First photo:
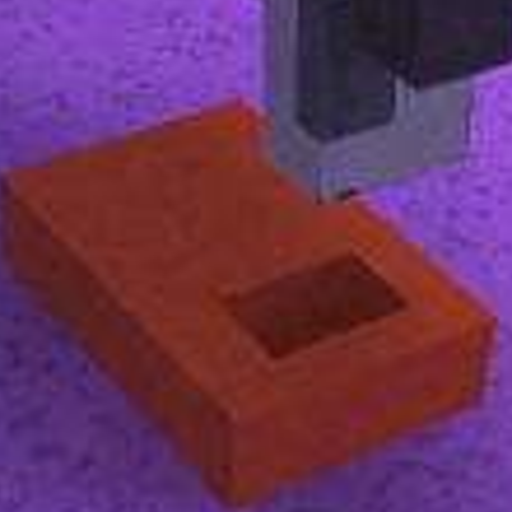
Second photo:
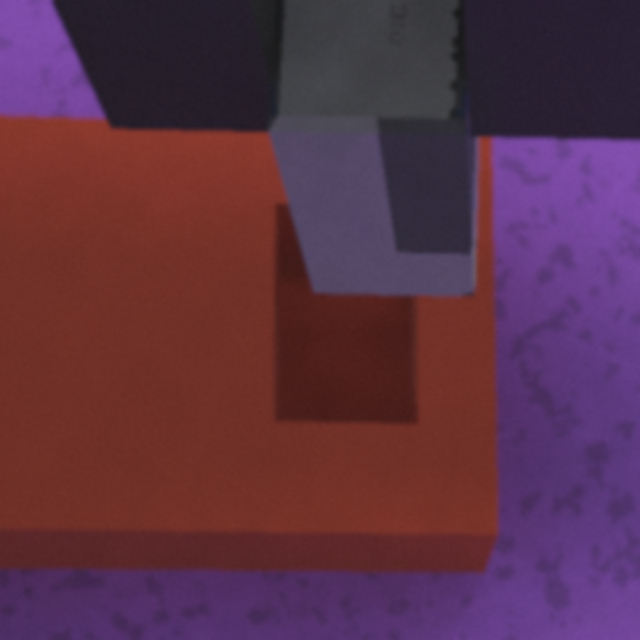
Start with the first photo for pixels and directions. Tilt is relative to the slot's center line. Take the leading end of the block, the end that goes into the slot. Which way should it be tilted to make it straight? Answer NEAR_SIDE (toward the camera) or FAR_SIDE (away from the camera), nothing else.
FAR_SIDE
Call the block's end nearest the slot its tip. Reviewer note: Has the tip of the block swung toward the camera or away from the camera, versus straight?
The tip has swung 5° toward the camera.
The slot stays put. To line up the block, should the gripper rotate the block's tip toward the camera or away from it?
Rotate the tip 5° away from the camera.
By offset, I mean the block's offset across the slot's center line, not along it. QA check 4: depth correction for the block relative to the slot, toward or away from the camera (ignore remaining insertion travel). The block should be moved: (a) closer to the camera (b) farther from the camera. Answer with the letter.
b
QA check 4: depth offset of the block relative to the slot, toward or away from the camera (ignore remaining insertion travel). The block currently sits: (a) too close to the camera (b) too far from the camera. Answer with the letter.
a
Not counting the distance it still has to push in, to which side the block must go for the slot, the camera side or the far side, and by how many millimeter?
To the far side, 1.7 mm.
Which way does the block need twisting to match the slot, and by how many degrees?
Counterclockwise, 2°
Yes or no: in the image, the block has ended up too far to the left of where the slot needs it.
No
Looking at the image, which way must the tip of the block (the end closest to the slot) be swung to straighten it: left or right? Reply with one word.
left
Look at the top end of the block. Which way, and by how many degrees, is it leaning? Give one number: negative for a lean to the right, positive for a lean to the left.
+4°
